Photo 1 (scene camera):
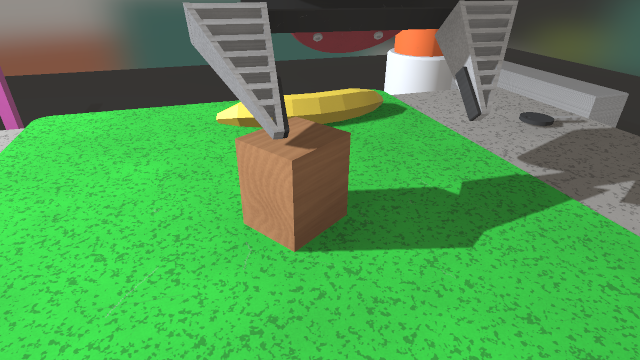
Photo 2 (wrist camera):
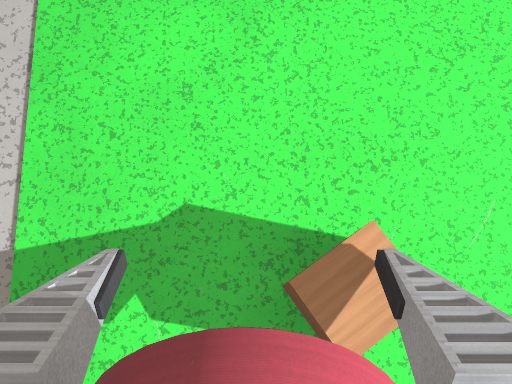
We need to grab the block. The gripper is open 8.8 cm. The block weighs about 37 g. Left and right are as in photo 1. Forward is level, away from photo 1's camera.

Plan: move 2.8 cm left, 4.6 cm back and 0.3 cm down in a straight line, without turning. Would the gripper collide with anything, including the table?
No
